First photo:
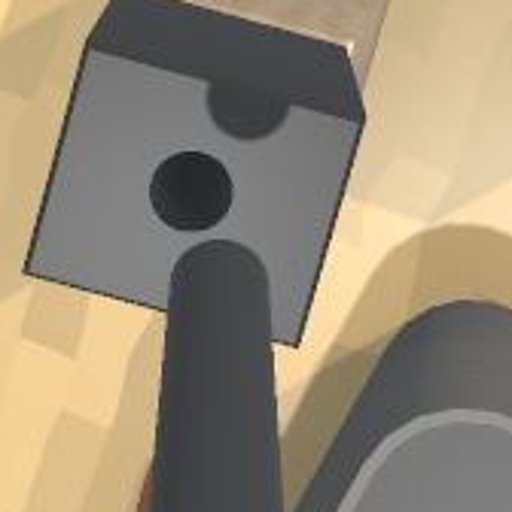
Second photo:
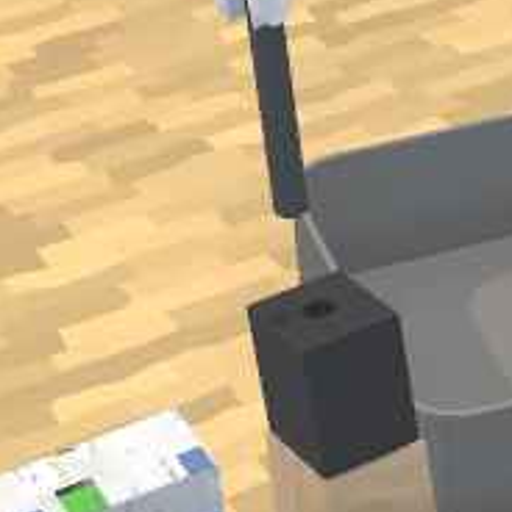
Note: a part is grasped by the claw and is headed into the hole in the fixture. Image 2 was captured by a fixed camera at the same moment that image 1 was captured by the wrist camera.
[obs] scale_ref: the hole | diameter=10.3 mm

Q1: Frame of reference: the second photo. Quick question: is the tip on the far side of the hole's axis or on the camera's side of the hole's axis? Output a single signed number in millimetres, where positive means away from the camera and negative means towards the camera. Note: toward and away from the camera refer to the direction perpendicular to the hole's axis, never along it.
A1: 3.2
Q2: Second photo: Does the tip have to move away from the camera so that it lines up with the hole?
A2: no
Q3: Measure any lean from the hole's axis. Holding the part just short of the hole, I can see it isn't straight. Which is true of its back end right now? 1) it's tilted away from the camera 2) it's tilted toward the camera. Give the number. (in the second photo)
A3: 1
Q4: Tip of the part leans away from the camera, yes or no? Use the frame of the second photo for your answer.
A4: No
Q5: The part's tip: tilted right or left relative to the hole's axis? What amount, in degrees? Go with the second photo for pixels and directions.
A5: left, 2°
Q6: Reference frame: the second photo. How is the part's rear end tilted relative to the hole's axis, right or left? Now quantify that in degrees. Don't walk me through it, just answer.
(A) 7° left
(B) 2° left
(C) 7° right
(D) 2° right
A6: D
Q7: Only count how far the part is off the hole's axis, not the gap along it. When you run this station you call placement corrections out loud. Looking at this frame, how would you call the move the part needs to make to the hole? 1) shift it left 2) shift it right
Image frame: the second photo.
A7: 2
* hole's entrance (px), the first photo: (191, 191)
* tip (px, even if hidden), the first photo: (219, 280)
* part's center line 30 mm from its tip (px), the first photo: (217, 447)
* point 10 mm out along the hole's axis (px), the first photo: (187, 219)
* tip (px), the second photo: (291, 212)
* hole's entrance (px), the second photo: (319, 308)
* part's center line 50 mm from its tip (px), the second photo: (268, 43)
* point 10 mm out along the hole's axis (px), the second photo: (314, 277)
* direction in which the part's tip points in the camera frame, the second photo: [0.10, 0.95, 0.29]
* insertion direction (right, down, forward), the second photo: [0.13, 0.93, 0.35]
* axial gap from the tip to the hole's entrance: 29.5 mm
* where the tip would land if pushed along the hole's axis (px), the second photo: (308, 305)
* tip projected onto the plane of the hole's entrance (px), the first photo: (226, 189)
